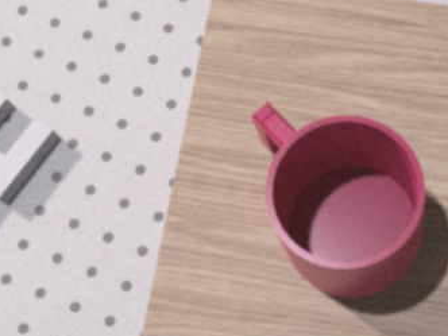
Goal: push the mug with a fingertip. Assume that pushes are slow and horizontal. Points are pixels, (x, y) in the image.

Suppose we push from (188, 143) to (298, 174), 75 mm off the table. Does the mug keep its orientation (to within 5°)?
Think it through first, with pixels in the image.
In the image, it goes mostly right.
The center of mass is at (342, 206). Projected to the push's height, it's at (337, 185).
The push's line passes through the center of mass.
Pushing right, through the center of mass, slides it with almost no turn.
Answer: Yes
